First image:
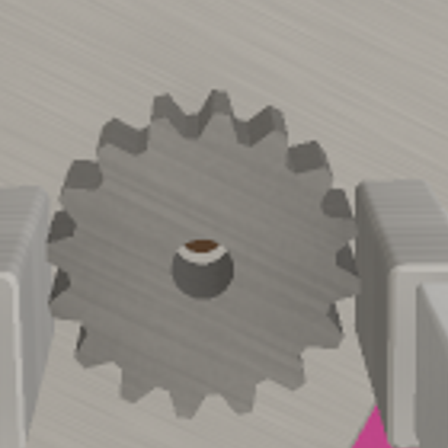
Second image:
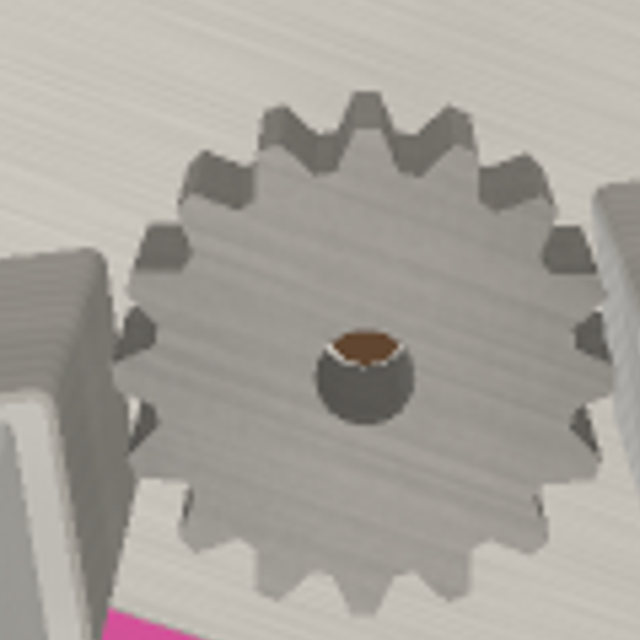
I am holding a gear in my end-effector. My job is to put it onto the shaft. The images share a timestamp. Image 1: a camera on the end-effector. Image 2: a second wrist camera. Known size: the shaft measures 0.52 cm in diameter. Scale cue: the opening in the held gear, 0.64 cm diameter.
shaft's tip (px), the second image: (366, 329)
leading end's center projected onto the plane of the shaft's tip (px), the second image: (364, 321)
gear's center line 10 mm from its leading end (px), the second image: (365, 366)
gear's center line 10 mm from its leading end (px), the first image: (202, 262)
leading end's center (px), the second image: (364, 322)

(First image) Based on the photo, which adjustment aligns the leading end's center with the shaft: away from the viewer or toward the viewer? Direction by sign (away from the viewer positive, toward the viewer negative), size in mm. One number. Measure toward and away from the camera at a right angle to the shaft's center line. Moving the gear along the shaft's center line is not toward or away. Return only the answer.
-0.5

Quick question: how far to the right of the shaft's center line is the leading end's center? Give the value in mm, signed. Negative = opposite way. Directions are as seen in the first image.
0.1

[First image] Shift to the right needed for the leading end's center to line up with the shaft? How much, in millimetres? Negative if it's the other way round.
-0.1
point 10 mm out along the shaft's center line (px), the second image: (367, 373)
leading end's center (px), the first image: (202, 235)
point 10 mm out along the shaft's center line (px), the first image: (201, 257)
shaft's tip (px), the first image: (201, 230)
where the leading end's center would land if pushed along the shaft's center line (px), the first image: (202, 235)
